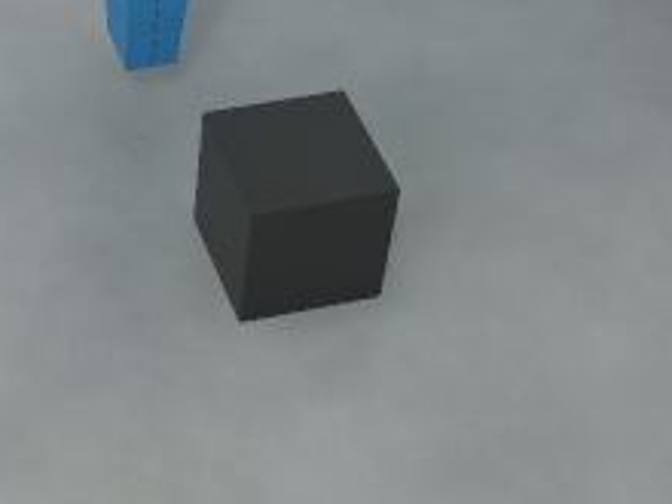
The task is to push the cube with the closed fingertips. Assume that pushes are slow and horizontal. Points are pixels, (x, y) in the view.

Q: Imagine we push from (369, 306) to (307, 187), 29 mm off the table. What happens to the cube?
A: It slides along with almost no turn.
